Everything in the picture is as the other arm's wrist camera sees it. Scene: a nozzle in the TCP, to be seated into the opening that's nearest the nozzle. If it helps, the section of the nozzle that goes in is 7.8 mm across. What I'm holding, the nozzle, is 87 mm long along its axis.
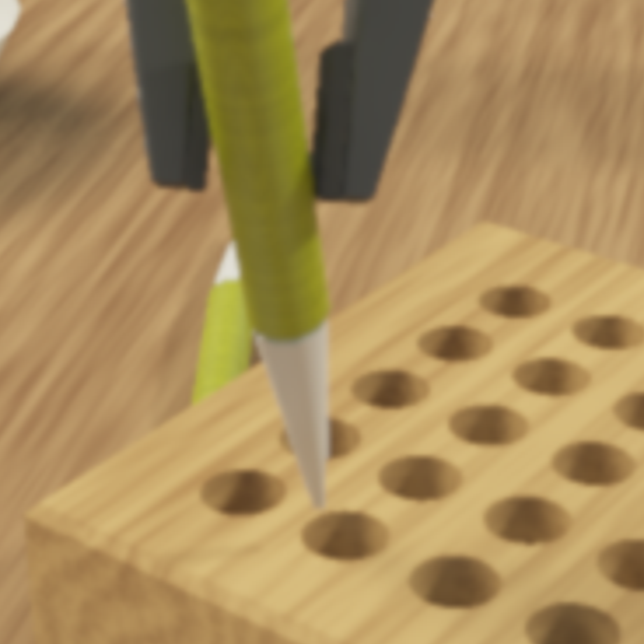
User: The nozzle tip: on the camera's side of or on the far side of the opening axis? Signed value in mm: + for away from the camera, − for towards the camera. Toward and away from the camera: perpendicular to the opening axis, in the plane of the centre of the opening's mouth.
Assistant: -3
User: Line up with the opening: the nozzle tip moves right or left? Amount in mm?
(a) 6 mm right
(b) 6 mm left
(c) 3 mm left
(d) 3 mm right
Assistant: d
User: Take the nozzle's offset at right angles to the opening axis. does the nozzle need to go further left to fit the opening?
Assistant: no
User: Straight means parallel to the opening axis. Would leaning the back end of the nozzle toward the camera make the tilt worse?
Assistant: Yes
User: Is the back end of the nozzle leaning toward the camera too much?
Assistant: Yes
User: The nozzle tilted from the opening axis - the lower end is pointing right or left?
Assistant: right
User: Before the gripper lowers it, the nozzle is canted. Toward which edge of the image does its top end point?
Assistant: Left
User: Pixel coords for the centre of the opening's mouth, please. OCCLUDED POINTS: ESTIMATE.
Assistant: (345, 535)
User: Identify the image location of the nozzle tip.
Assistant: (319, 504)
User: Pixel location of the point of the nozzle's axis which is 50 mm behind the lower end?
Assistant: (267, 185)
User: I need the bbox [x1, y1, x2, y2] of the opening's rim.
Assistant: [300, 510, 390, 561]
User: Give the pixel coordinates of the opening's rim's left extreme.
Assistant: (300, 535)
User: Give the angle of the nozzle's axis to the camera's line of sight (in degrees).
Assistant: 37°
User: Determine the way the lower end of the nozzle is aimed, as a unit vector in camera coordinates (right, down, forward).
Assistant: [0.10, 0.69, 0.72]
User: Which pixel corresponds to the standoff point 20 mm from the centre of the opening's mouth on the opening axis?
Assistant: (344, 382)
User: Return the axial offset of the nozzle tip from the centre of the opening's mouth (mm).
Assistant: 6 mm
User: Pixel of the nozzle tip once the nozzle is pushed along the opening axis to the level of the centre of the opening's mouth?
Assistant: (319, 549)
